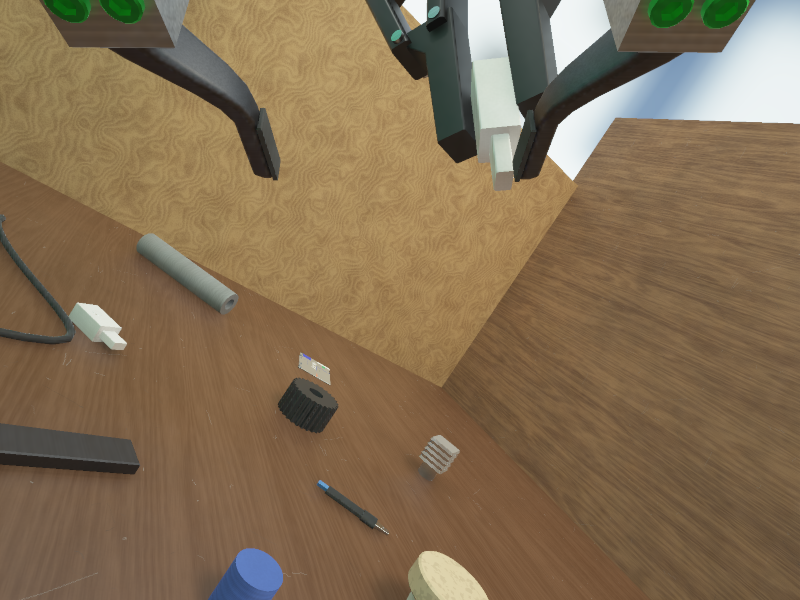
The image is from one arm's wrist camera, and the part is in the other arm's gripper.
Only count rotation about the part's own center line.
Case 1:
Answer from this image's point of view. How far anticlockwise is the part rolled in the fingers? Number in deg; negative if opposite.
-28
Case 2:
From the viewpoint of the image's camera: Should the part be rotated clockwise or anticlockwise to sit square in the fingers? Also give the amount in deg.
Anticlockwise, 28°
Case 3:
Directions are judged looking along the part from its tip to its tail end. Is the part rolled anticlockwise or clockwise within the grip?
Clockwise
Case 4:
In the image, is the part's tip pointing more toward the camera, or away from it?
Toward
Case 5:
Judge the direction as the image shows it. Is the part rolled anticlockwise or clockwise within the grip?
Clockwise
